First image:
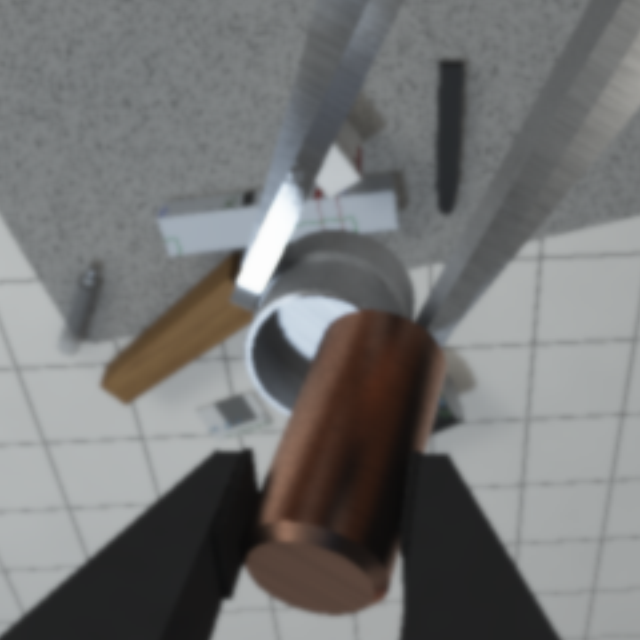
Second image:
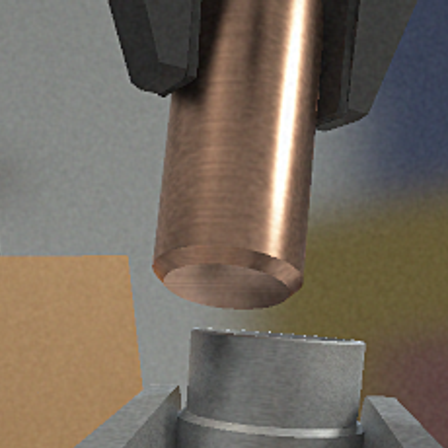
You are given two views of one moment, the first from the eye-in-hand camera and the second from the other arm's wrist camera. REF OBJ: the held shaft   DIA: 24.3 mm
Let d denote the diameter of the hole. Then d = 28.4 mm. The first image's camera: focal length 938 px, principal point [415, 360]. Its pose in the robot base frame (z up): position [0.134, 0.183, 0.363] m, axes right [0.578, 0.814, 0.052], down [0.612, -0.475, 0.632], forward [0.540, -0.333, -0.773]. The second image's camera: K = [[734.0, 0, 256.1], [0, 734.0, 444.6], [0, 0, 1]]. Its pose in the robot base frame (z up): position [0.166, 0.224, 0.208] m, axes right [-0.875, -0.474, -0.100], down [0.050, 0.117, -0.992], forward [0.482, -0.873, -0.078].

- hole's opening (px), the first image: [321, 361]
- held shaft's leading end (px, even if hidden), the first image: [385, 350]
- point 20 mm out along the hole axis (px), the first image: [304, 416]
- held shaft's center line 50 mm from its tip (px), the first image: [310, 578]
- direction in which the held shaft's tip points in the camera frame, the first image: [0.21, -0.70, 0.68]
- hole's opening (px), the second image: [278, 335]
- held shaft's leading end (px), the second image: [226, 288]
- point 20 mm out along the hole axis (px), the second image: [287, 219]
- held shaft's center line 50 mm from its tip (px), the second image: [253, 6]
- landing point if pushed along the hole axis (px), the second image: [223, 332]
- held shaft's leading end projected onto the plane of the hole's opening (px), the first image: [388, 333]
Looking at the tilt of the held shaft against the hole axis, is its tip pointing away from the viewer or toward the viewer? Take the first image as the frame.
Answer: toward
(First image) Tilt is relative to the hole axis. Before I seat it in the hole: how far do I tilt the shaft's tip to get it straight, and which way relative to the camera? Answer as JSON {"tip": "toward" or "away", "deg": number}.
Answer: {"tip": "away", "deg": 17.4}
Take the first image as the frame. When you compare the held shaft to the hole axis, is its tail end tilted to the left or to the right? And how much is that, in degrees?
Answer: left, 4.3°
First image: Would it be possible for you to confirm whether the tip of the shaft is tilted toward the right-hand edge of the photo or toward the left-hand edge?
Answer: It is tilted toward the right-hand edge.
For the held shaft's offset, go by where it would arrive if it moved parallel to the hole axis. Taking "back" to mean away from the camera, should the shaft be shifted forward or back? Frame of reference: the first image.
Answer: back
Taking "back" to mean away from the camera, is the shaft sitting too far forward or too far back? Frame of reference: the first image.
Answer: too far forward
